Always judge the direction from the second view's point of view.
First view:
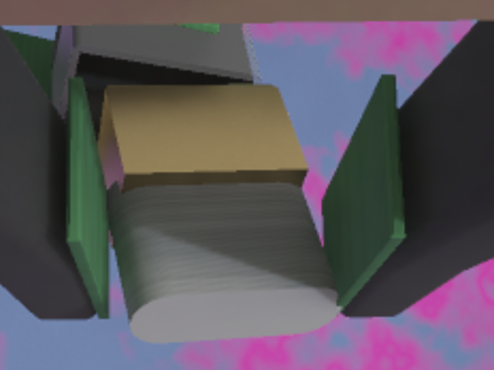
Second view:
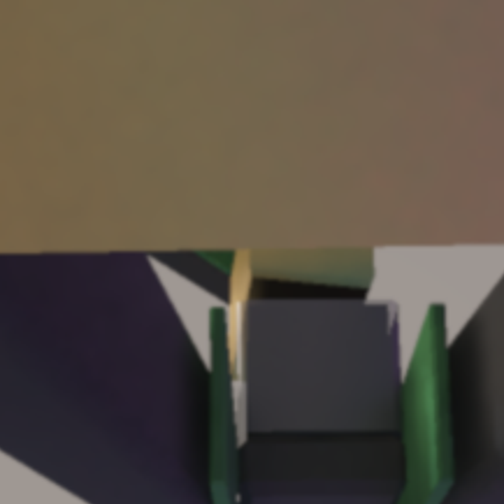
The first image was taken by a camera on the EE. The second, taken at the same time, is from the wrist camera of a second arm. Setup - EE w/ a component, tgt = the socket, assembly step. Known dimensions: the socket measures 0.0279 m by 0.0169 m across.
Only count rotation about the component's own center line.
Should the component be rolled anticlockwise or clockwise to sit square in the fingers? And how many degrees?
clockwise, 10°
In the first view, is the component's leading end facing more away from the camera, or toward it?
away
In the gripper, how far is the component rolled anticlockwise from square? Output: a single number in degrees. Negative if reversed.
10
